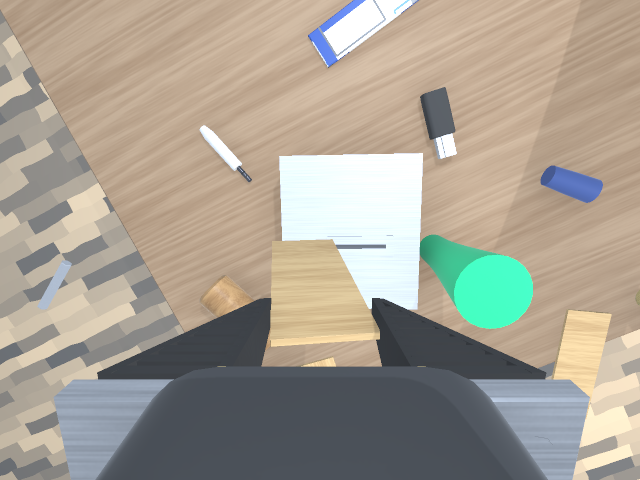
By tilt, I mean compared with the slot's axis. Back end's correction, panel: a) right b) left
b

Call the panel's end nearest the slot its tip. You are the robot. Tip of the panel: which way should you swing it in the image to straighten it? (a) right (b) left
a

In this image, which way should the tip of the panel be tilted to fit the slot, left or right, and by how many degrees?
Right, 10.4 degrees

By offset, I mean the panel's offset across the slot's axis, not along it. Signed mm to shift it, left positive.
-33.7 mm

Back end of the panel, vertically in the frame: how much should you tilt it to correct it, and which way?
8.2°, up

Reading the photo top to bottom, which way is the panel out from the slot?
Toward the top
